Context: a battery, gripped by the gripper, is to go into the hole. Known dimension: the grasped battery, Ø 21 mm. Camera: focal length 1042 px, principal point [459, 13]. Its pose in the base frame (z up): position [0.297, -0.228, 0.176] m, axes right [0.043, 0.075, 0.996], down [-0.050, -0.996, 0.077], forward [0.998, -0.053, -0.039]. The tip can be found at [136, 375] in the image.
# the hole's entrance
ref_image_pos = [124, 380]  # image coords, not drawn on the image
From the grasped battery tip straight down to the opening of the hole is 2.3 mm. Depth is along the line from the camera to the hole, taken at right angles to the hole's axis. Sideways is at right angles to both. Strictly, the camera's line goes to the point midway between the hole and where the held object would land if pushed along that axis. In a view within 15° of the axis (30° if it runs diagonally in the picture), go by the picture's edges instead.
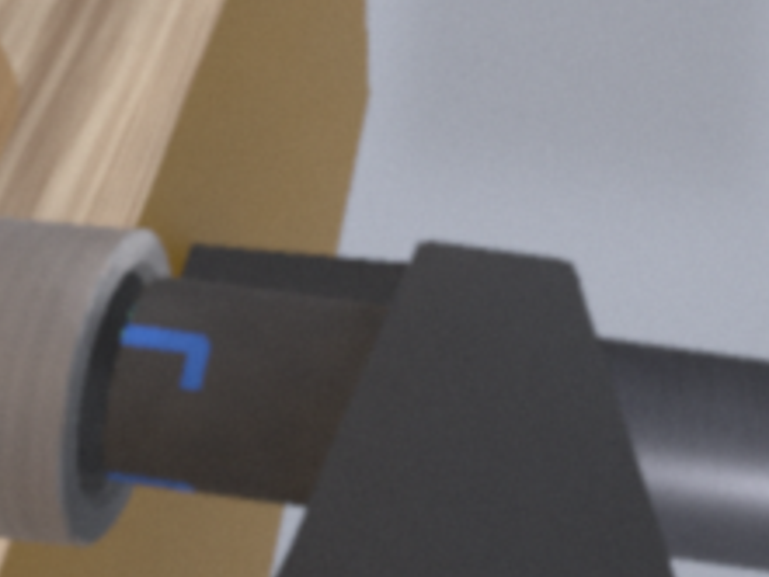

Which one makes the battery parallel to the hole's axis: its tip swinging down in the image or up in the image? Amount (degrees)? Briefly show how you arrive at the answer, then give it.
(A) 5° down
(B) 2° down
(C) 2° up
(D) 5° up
Tip at [136, 375]
50 mm back along its center line: [599, 439]
If it were straight, that would be at [604, 417]
The difference has a component of 21.6 px down in the image
At about 10.11 px/mm, that's 21.6 / 10.11 = 2.1 mm
Its rear end leans asin(2.1 / 50) = 2° that way, so its tip points up in the image
So: B

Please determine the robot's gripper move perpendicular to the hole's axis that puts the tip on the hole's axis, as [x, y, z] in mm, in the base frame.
[3.2, -2.1, 0.0]

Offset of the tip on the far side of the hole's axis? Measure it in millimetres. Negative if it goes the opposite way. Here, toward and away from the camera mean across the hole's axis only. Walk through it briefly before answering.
Tip at [136, 375], hole at [124, 380]
Gap along the axis ≈ 2.3 mm
Pushed straight in, it lands at [115, 373]
Its miss has a component of 10.9 px toward the camera
Scale that way ≈ 2.9 px/mm
Offset = 10.9 / 2.9 = 3.8 mm
So: -3.8

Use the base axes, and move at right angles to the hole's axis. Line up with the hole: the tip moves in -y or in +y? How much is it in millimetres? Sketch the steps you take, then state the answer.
Move down in the image ≈ 0.7 mm, along [-0.40, -0.92, 0.00]
Move away from the camera ≈ 3.7 mm, along [0.92, -0.40, 0.00]
y: 0.7 × -0.92 + 3.7 × -0.4 = -2.1 mm
So: -y, 2.1 mm

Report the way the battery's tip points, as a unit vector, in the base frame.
[-0.03, 0.06, -1.00]

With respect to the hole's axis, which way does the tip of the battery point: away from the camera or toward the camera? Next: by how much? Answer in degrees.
toward, 3°
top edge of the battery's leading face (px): [159, 275]
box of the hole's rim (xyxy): [81, 272, 160, 496]
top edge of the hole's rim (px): [145, 272]
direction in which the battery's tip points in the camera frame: [-0.99, -0.14, 0.01]
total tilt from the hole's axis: 4°
